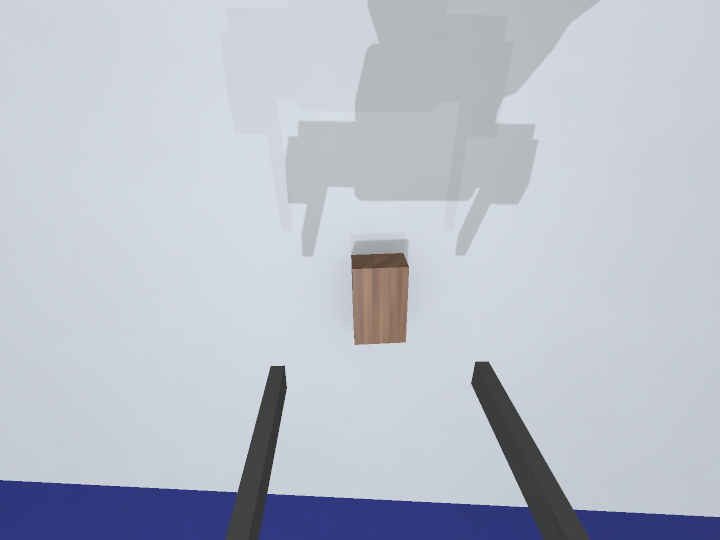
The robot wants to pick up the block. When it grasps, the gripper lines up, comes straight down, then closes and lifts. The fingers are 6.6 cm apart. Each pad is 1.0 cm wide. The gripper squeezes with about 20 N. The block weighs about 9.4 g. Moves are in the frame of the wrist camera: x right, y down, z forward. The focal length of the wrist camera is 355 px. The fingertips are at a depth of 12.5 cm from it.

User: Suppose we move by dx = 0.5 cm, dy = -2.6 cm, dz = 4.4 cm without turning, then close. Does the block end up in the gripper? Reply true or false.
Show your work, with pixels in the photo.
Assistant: Open fingertips: (316, 293) and (454, 291)
Their height above the table: 0.6 cm
Way in: clear.
The fingers overlap it by 0.9 cm from their tips.
Width at the pads: 2.4 cm
Once gripped, the pads press on it head-on.
Weight: about 9.4 g
Center of mass: (378, 299), 0.3 cm horizontally from the middle of where it's gripped
The pads can hold that.
Answer: true
